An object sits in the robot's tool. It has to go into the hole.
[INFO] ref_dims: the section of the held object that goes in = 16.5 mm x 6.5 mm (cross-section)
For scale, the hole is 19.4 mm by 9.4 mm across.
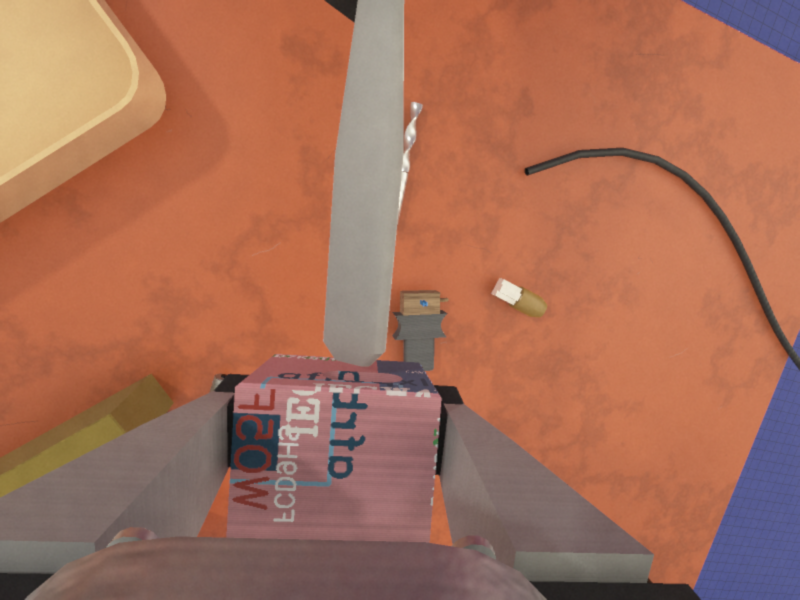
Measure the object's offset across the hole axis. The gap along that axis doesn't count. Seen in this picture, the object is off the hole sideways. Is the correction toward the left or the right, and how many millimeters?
Toward the right, 2.8 mm
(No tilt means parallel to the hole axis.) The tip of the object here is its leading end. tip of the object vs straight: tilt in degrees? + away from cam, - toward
+7°
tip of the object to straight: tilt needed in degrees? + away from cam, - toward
-7°
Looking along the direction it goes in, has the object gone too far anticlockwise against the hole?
No
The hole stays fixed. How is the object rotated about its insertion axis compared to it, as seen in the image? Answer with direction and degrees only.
clockwise 28 degrees
